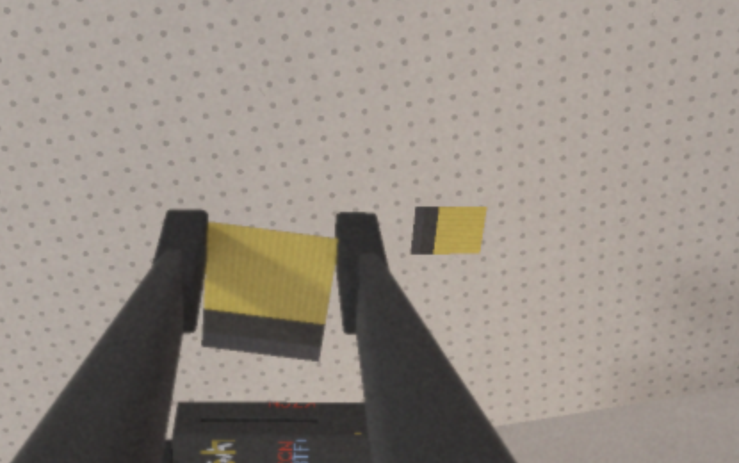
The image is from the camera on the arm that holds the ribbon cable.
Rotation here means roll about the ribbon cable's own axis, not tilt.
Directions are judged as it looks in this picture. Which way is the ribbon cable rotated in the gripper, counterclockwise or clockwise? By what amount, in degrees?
clockwise, 6°
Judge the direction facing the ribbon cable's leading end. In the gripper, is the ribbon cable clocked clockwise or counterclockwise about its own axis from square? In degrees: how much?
counterclockwise, 6°
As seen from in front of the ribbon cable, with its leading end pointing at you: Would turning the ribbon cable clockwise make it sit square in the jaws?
yes
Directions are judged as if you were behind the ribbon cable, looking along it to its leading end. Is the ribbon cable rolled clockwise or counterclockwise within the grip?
clockwise
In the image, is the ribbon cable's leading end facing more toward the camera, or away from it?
away
